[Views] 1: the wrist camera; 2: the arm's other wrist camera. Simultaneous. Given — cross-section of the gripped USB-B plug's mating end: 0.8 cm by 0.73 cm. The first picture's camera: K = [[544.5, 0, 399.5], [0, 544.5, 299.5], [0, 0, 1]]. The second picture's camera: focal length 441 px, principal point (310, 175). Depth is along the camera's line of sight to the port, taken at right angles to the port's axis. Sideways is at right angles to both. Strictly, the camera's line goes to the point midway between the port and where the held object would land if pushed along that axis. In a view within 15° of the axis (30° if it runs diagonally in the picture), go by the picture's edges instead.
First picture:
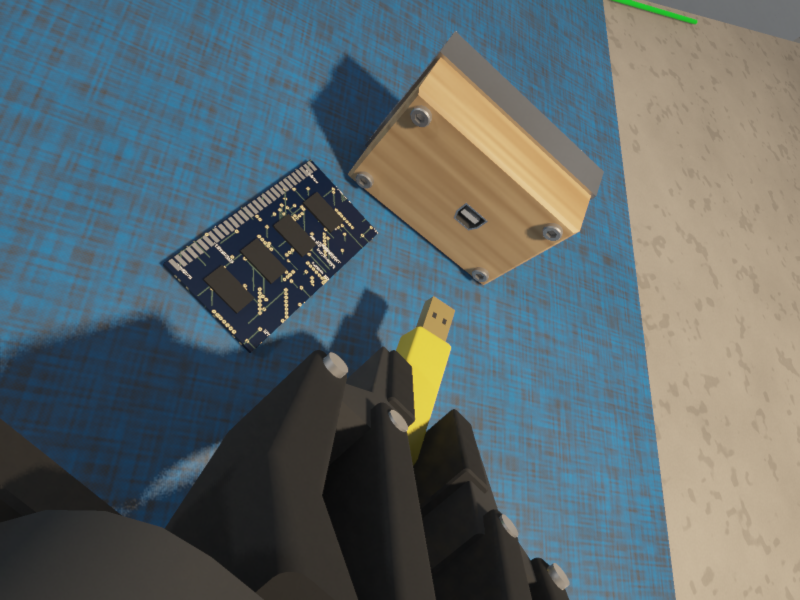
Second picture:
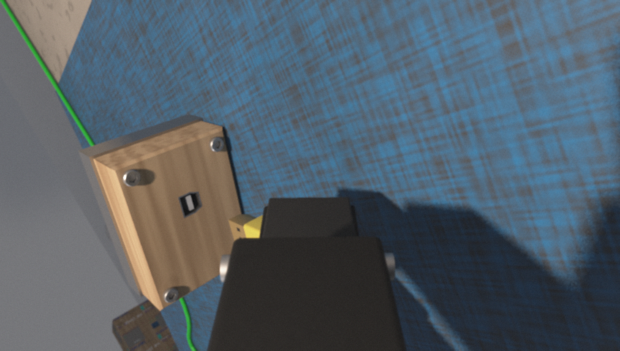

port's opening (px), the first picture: (468, 218)
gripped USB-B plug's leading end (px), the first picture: (437, 307)
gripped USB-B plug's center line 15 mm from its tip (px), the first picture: (423, 349)
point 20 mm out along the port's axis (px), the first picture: (448, 260)
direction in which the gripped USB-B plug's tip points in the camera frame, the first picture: [0.30, -0.78, 0.55]
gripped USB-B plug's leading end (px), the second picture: (240, 225)
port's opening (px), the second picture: (190, 203)
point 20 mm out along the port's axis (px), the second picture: (217, 217)
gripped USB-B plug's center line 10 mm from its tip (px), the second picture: (256, 232)
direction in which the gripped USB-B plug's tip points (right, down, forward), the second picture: [-0.64, -0.15, 0.75]
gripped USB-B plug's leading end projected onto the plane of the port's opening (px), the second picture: (186, 197)
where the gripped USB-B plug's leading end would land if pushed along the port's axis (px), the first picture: (477, 222)

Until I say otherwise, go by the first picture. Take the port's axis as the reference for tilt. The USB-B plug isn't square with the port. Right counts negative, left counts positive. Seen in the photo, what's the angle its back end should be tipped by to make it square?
6°

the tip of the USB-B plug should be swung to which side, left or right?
right

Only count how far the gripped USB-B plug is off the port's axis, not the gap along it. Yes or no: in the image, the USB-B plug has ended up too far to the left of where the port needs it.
No

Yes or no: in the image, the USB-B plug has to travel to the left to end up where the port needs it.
Yes

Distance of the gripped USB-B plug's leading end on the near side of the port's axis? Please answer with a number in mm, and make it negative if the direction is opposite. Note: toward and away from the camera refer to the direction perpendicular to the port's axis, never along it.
0

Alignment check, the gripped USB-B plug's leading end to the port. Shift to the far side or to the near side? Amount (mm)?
0 mm
